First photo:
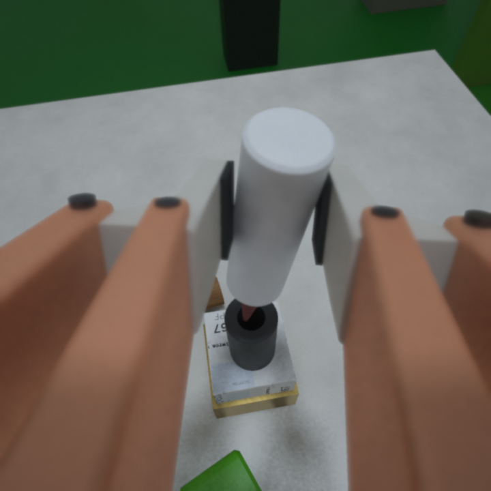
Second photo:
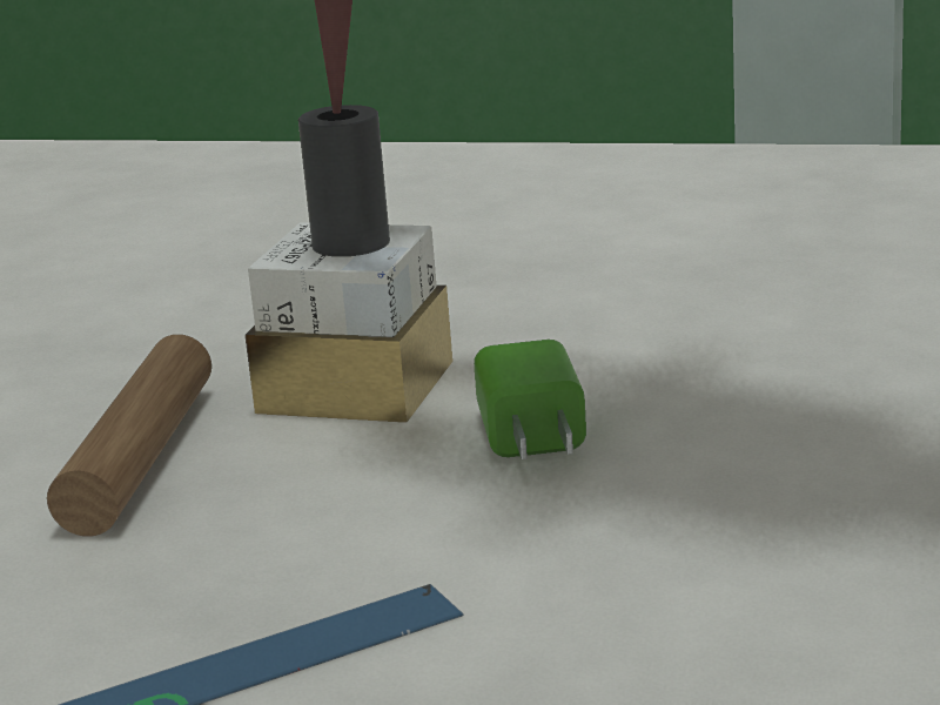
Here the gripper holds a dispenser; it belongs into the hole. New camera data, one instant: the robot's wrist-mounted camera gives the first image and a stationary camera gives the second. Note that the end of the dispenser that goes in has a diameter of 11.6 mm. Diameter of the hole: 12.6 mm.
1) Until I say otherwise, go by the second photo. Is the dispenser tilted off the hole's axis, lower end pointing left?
yes
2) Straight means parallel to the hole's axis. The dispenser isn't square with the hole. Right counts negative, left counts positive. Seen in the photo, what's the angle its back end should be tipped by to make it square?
4.1°
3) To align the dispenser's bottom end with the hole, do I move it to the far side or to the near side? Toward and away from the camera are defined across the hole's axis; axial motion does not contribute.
far side
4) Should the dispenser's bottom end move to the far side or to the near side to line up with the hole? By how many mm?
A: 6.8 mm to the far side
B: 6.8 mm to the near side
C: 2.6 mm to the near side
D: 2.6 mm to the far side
D
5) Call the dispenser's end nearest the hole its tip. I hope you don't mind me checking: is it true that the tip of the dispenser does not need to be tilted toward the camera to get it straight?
Yes
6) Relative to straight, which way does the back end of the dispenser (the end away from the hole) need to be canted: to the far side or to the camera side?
Camera side
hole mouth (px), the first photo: [251, 317]
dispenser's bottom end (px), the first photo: [245, 318]
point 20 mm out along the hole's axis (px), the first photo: [250, 296]
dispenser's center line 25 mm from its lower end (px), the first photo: [252, 292]
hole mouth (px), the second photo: [338, 115]
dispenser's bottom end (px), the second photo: [336, 112]
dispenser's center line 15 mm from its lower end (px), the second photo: [335, 61]
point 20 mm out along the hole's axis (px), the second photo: [331, 48]
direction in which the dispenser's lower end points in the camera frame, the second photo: [0.01, 0.96, 0.28]
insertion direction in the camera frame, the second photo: [0.07, 0.92, 0.38]
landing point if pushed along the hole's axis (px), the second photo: [337, 117]
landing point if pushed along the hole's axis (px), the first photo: [245, 319]
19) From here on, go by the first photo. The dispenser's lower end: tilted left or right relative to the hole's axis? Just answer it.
left
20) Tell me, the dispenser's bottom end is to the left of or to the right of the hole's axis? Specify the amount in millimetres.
left, 2.4 mm
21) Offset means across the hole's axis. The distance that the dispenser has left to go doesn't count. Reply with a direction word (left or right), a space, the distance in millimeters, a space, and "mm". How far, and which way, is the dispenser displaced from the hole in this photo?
left 2.4 mm
